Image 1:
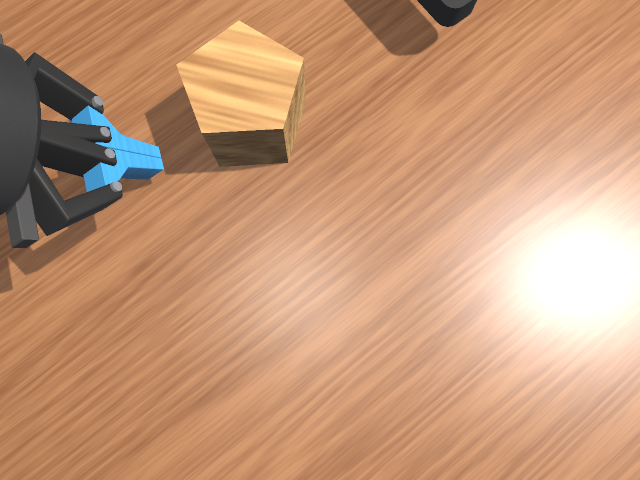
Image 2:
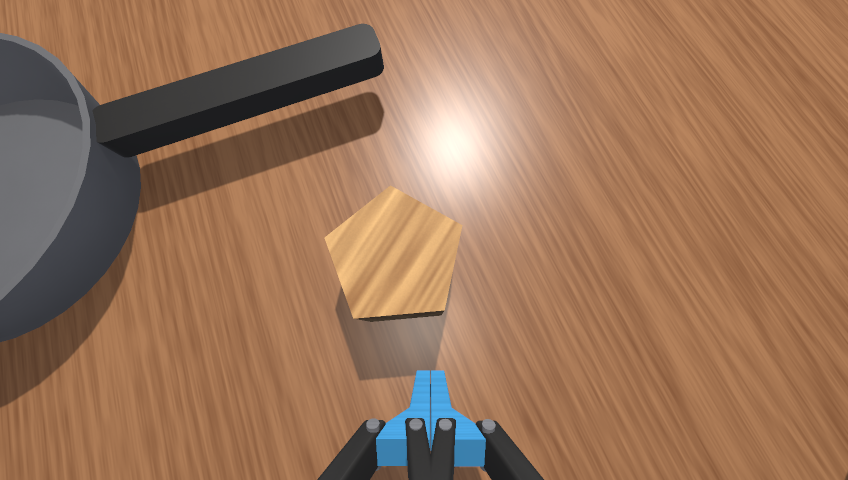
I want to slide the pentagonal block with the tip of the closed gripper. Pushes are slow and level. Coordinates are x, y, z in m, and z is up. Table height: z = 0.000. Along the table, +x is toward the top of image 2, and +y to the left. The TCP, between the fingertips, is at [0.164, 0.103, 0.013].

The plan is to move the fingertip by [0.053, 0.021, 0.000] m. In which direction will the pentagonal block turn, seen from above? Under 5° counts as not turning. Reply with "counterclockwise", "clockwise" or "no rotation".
clockwise

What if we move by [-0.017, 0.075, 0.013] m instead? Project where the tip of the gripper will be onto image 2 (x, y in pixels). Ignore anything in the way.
[242, 432]

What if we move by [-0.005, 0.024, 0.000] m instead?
[375, 393]
